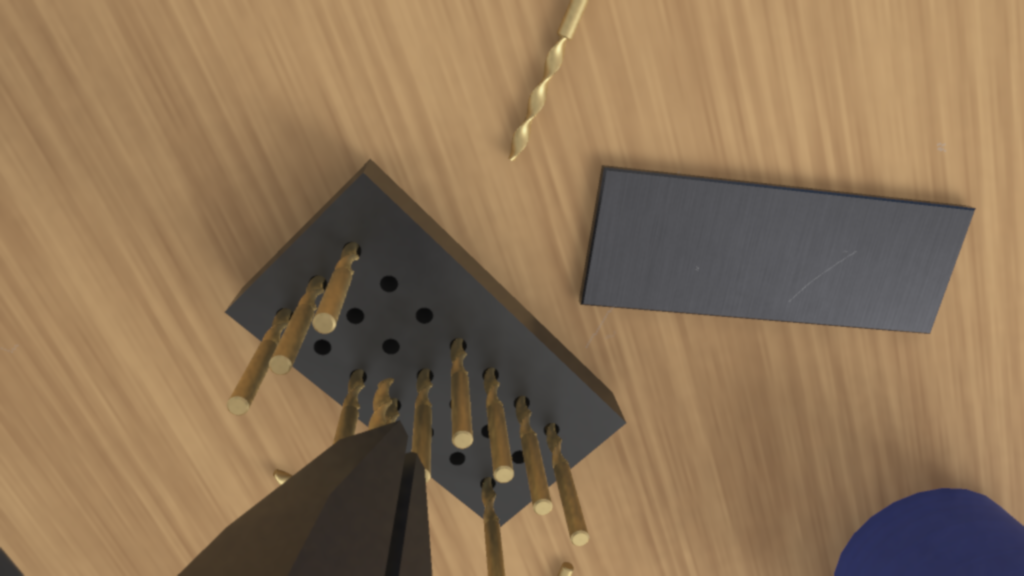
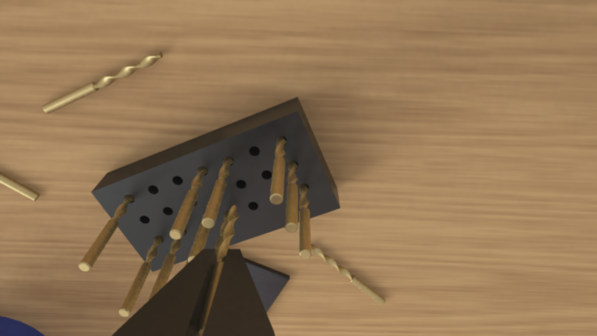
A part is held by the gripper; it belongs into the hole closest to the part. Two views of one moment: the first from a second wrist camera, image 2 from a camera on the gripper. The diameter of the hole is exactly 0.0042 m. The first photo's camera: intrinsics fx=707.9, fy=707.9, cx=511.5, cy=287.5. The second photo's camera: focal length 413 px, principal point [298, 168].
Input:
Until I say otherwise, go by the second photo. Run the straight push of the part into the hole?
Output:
Yes. It's lined up and straight, so push it straight in.
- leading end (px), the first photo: [385, 382]
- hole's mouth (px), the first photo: [390, 346]
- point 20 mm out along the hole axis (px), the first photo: [384, 388]
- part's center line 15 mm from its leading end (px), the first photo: [379, 420]
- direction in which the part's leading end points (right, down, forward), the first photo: [-0.09, -0.36, 0.93]
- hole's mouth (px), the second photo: [241, 184]
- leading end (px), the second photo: [234, 209]
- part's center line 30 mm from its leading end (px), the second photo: [220, 267]
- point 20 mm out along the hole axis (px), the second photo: [234, 213]
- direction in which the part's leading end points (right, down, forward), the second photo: [0.00, -0.48, 0.88]
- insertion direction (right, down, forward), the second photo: [0.00, -0.48, 0.88]
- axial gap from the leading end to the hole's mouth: 17.3 mm
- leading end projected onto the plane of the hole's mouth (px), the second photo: [240, 184]
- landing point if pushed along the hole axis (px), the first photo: [391, 347]
